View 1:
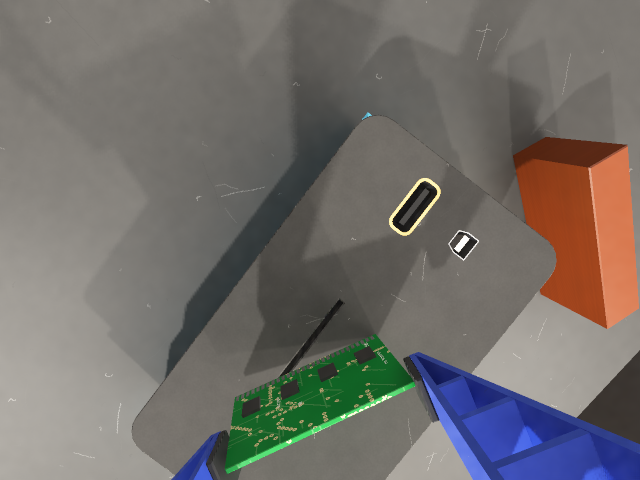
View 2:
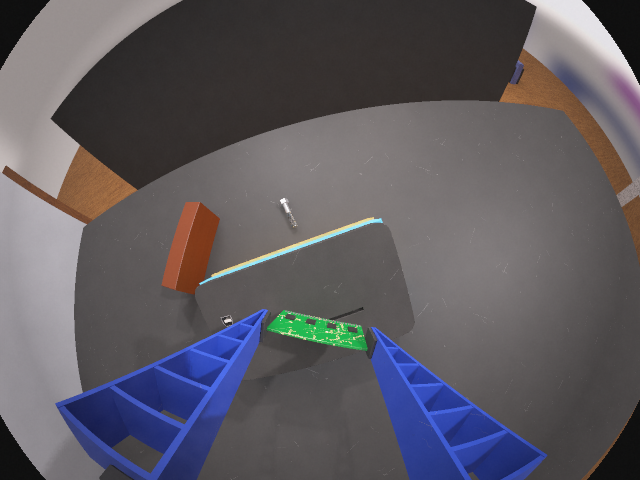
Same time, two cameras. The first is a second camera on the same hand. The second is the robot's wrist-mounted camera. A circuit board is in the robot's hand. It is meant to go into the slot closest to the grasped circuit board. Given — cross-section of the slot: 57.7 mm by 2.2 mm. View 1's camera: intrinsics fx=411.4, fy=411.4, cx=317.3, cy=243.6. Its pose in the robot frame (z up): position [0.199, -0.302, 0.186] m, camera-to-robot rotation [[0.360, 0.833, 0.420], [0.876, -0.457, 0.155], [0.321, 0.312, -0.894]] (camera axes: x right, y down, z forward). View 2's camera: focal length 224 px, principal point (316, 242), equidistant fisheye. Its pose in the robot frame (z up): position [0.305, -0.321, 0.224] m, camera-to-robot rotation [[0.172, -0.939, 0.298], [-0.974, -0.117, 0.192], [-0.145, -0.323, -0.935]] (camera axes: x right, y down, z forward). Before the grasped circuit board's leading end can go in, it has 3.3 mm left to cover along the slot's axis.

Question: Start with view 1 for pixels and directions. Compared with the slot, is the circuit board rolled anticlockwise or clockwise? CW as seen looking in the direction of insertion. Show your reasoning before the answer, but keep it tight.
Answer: Across its leading end, its midline runs from (238, 397) to (373, 336)
Matched to the slot, that would run from (262, 425) to (351, 307)
So it's rolled about 30° clockwise
=> clockwise

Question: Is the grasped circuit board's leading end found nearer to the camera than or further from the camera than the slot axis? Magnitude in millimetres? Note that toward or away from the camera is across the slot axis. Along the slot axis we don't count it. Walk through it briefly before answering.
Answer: View 1: leading end at (306, 366), slot at (295, 360)
View 2: leading end at (322, 319), slot at (326, 321)
Let g be the gap along the axis, d the offset away from view 1's camera, and s the offset to the right in view 1
s ≈ 4.6 mm
In view 1 it looks 1.5 mm out along the axis: 0.34 g + 0.94 d - 0.04 s = 1.5
In view 2 it looks -2.0 mm out along the axis: 0.41 g - 0.64 d - 0.65 s = -2.0
Solving: g = 3.3 mm, d = 0.6 mm
=> 0.6 mm further

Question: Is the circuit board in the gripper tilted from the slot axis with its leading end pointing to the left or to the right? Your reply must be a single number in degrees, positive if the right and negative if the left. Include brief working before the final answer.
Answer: Leading end at (306, 366)
30 mm back along its center line: (317, 406)
If it were straight, that would be at (303, 403)
The difference has a component of 14.0 px to the right
At about 3.3 px/mm, that's 14.0 / 3.3 = 4.2 mm
Its tail end leans asin(4.2 / 30) = 8° that way, so its leading end points to the left
=> -8

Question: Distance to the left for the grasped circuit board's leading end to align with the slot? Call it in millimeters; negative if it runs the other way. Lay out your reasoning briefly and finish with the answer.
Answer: Leading end at (306, 366), slot at (295, 360)
Gap along the axis ≈ 3.3 mm
Pushed straight in, it lands at (307, 363)
Its miss has a component of 12.1 px to the right
Scale that way ≈ 2.61 px/mm
Offset = 12.1 / 2.61 = 4.6 mm
=> 4.6

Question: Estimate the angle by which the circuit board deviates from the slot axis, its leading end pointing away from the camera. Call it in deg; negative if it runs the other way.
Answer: -1
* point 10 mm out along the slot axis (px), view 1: (293, 370)
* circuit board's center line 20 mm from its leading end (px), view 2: (319, 328)
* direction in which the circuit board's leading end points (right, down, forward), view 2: [0.10, 0.04, 0.99]
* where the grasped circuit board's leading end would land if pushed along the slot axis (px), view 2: (321, 317)

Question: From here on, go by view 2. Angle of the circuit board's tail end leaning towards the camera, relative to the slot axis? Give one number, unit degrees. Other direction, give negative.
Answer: 7

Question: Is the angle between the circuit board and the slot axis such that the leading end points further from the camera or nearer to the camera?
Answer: further

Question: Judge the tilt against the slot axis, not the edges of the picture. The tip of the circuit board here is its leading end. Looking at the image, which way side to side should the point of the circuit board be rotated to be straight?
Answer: Left

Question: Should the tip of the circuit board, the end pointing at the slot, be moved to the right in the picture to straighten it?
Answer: No

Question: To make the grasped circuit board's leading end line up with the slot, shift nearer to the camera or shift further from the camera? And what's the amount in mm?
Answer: 3.7 mm further

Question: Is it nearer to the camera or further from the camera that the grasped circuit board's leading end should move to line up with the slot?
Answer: further

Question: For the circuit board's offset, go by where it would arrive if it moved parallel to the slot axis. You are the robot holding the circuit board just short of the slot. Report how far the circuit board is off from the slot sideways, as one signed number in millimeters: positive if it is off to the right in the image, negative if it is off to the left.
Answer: -2.9 mm
